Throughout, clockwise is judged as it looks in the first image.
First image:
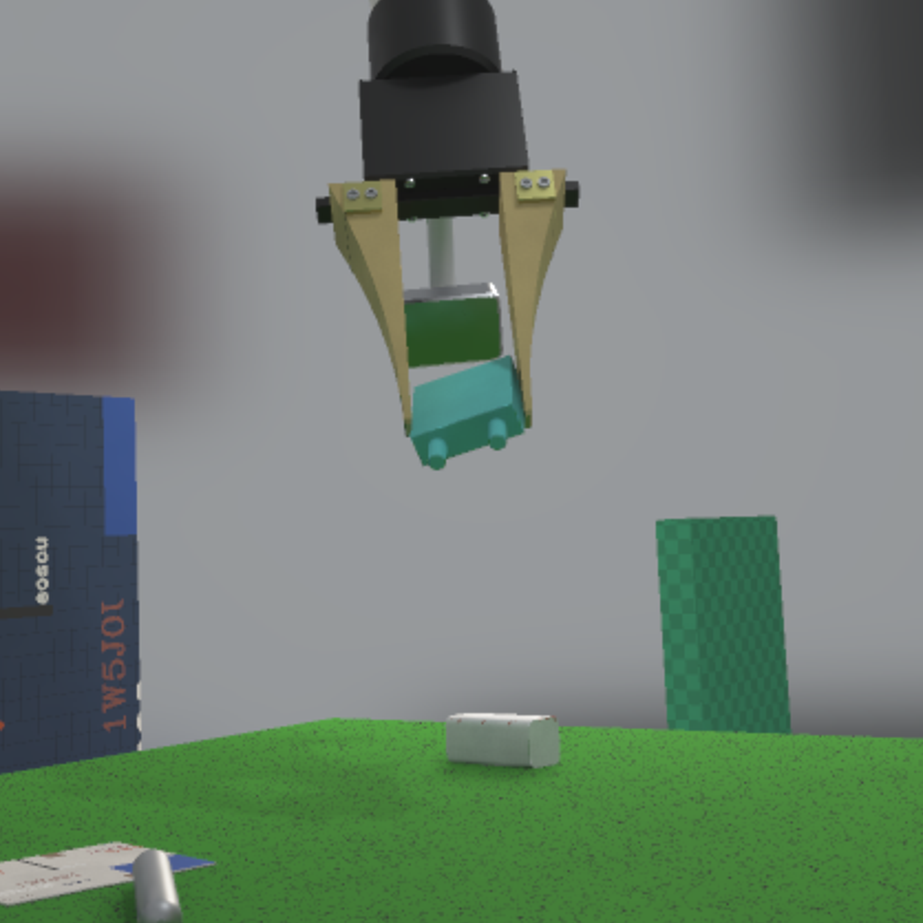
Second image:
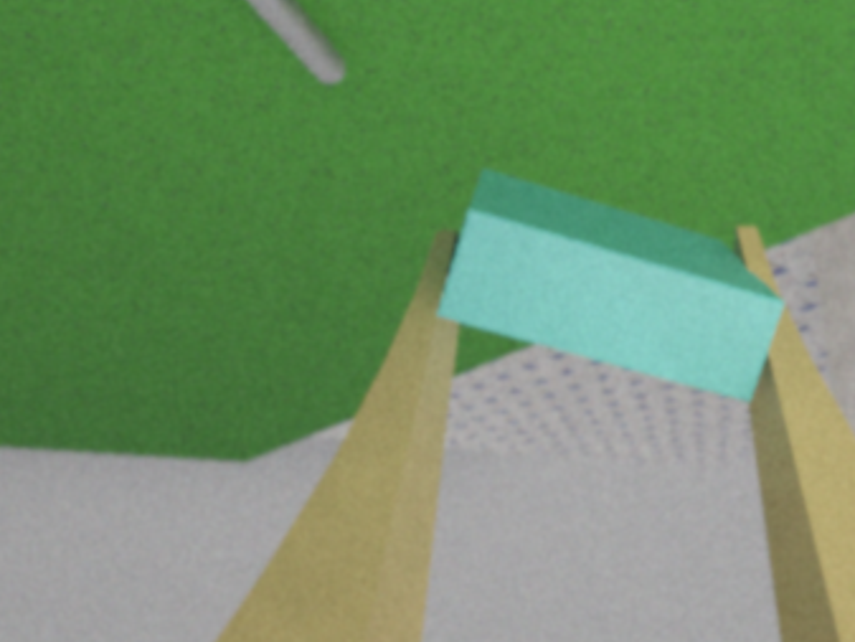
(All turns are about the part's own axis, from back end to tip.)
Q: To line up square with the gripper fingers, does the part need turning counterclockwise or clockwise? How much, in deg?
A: 18° clockwise
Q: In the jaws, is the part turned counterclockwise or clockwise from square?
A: Counterclockwise
